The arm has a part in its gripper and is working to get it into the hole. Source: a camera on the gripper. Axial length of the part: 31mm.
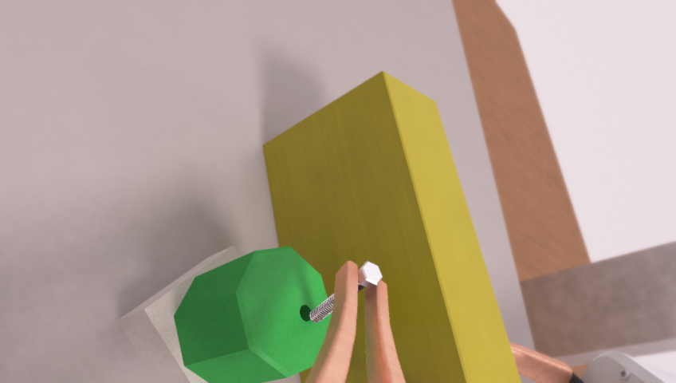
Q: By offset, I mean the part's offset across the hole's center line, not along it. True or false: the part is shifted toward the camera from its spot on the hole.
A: False
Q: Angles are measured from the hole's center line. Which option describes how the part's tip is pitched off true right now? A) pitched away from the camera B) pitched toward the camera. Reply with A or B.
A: A
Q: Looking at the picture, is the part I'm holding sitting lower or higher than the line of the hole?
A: lower
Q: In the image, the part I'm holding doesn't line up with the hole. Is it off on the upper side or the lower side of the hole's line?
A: lower
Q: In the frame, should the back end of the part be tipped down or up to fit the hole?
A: down
